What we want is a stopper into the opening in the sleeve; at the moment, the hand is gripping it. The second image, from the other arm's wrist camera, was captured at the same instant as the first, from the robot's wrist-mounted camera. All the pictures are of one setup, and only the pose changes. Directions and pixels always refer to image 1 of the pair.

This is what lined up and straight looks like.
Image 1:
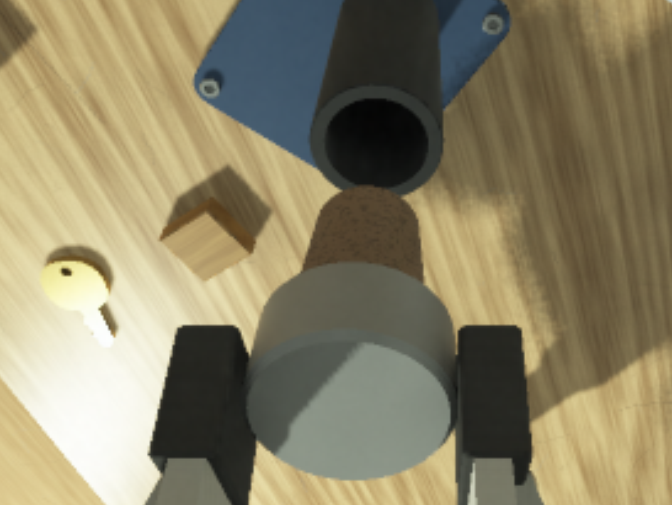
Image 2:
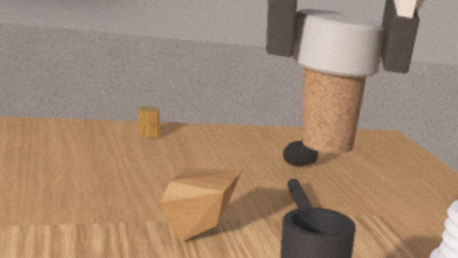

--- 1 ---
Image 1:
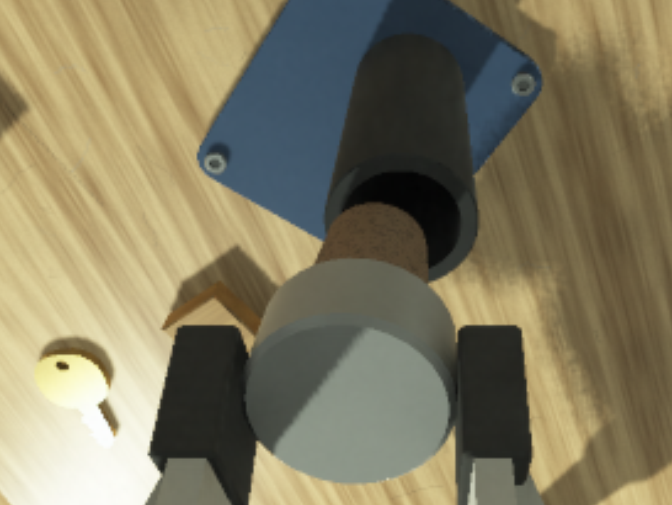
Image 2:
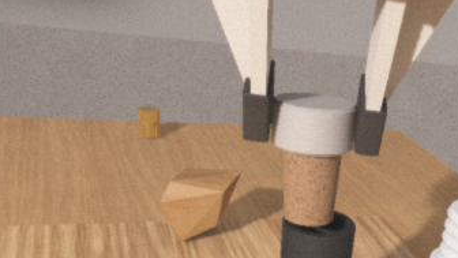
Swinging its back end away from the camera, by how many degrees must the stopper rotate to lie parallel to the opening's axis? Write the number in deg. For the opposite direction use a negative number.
2
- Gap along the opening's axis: 2.8 mm

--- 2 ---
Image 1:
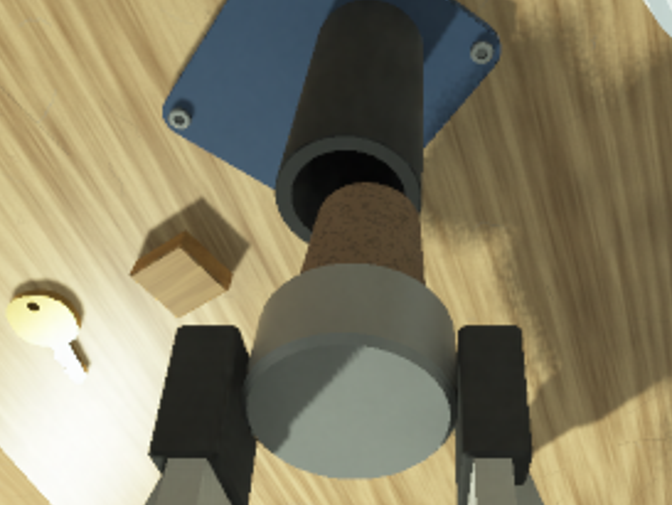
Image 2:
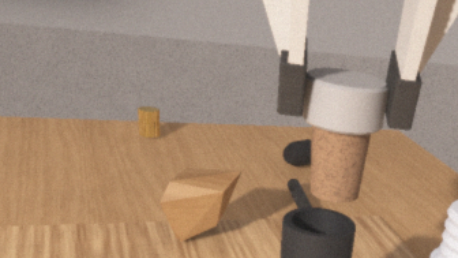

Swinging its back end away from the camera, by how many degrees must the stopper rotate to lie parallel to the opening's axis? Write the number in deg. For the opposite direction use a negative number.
-1
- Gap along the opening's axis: 10.8 mm

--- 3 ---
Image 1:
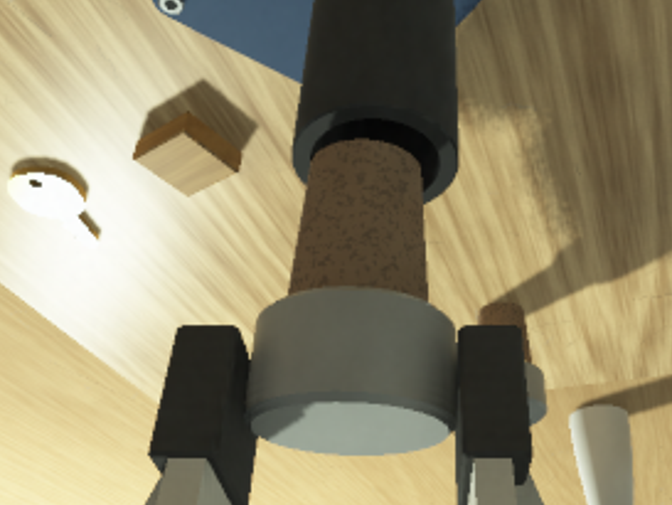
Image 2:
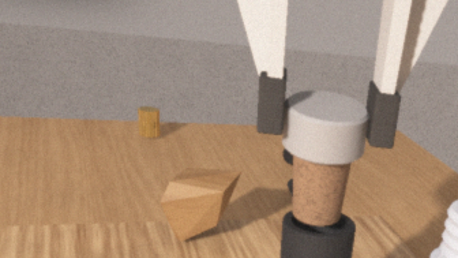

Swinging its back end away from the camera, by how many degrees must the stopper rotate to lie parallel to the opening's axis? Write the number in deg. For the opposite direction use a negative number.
-7
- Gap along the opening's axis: 2.7 mm

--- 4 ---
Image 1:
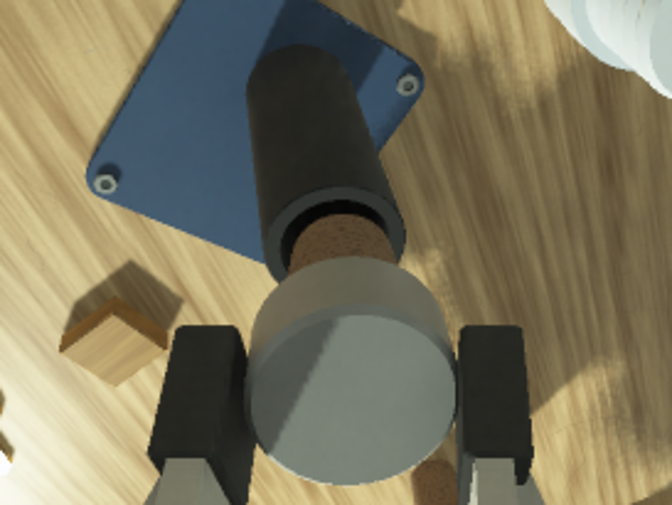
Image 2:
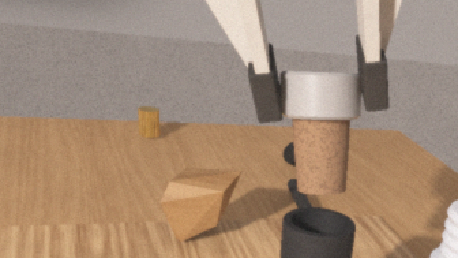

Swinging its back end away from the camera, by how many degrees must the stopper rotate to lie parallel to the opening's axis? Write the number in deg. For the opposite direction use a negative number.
12
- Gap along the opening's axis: 10.3 mm

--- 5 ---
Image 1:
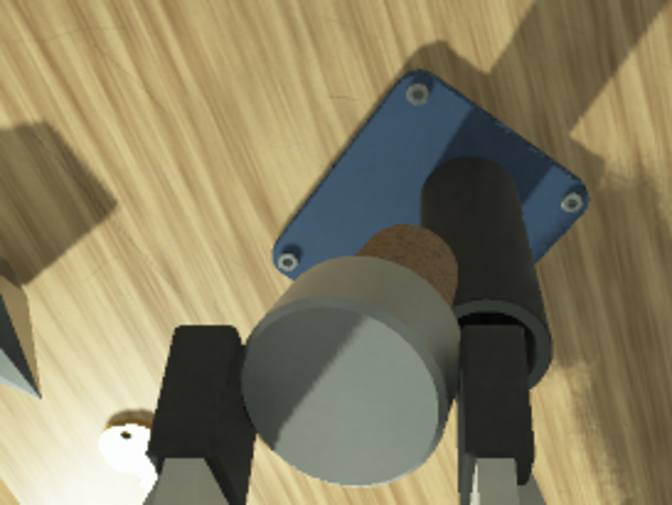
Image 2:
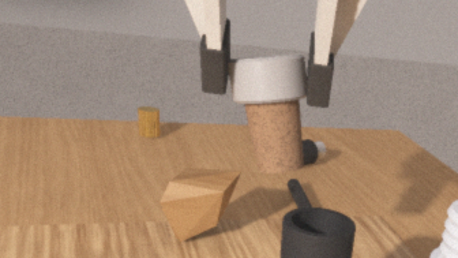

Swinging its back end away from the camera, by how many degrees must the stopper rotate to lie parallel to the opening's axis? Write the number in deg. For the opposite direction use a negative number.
9
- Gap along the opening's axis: 9.7 mm
